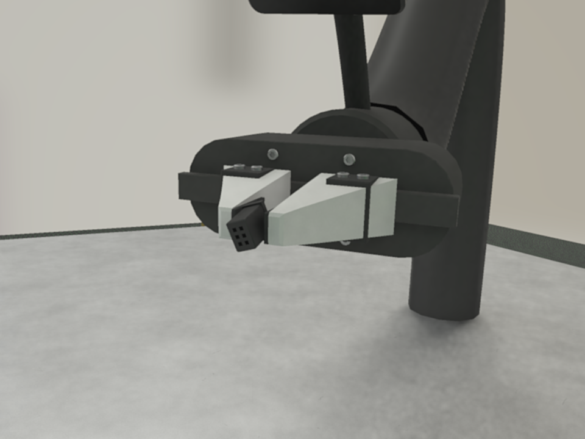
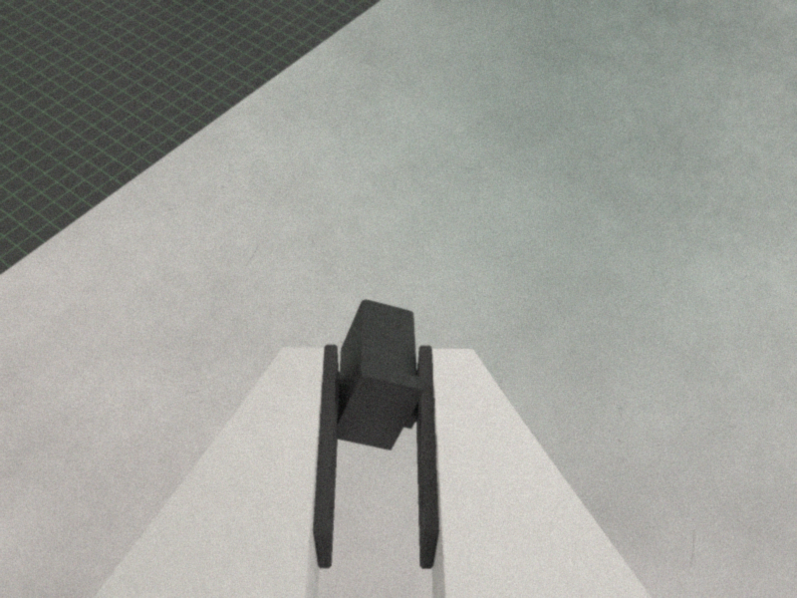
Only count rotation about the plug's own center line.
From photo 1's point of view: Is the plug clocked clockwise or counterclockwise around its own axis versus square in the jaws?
counterclockwise
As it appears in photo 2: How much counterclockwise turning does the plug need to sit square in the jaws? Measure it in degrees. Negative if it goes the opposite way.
18
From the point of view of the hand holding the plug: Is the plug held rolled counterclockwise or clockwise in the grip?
clockwise
